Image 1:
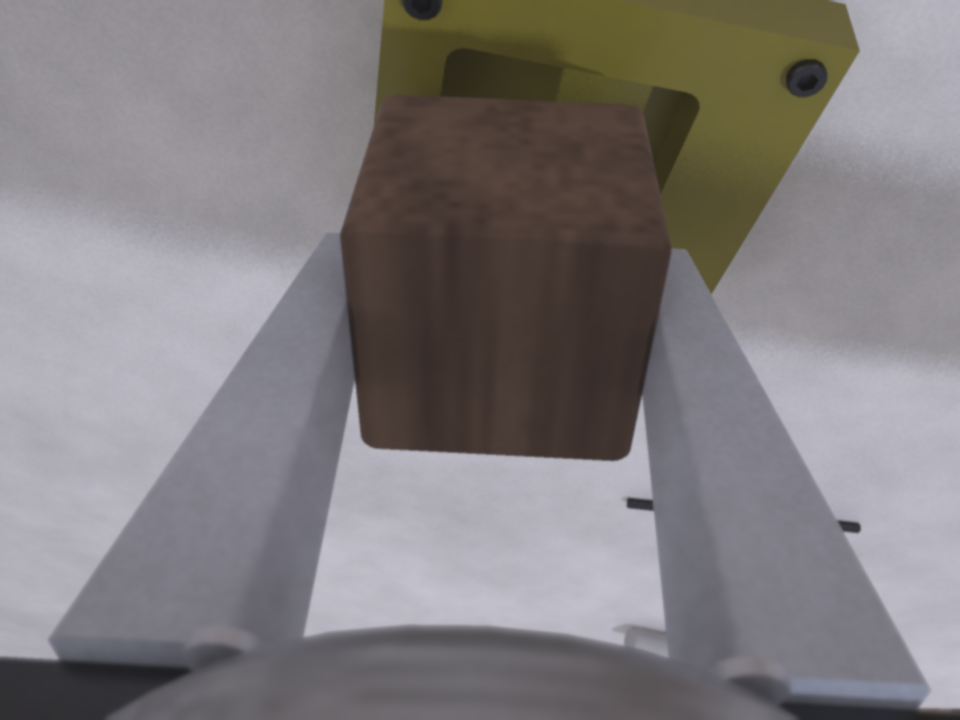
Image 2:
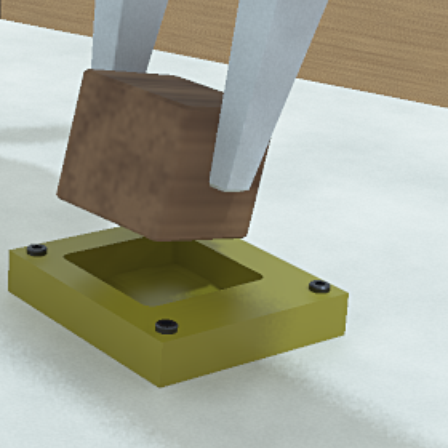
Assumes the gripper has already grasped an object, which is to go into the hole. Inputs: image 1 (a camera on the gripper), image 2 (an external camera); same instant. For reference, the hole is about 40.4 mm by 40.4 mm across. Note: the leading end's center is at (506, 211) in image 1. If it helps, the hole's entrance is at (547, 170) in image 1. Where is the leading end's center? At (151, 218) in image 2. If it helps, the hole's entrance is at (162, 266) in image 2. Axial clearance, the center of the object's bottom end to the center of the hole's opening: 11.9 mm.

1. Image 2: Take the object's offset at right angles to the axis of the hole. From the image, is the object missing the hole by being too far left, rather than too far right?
Yes

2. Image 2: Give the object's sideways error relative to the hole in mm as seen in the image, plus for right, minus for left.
-4 mm

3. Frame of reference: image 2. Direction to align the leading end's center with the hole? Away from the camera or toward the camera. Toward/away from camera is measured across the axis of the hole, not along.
toward

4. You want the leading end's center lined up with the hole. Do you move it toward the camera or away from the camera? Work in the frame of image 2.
toward

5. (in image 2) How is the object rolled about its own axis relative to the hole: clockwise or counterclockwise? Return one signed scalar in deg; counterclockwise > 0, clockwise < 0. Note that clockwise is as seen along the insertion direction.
9

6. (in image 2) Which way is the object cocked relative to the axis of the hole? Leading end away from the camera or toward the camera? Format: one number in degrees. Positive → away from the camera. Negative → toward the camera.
-8

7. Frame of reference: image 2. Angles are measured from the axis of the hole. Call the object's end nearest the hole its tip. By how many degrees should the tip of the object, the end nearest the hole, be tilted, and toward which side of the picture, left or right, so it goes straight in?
9° to the right

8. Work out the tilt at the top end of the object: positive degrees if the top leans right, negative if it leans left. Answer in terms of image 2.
+9°
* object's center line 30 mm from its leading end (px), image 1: (500, 329)
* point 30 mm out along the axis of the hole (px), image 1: (540, 304)
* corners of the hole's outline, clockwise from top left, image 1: (447, 44), (705, 96), (625, 268), (418, 231)
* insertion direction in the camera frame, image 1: [0.08, -0.80, 0.59]
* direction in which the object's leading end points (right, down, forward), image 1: [0.05, -0.66, 0.75]
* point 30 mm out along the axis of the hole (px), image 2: (169, 161)
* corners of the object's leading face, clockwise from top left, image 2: (56, 197), (146, 196), (245, 238), (155, 241)
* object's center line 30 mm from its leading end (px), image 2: (176, 111)
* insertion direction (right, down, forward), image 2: [-0.05, 0.96, 0.28]
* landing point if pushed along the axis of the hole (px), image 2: (148, 258)
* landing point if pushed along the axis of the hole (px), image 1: (511, 162)

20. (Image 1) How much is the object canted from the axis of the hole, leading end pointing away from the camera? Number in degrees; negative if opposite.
12

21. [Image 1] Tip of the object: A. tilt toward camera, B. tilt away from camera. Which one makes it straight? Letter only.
A

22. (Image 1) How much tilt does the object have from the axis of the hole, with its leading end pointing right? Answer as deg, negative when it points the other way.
-2

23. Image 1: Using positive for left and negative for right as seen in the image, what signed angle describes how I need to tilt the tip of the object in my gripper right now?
-2°
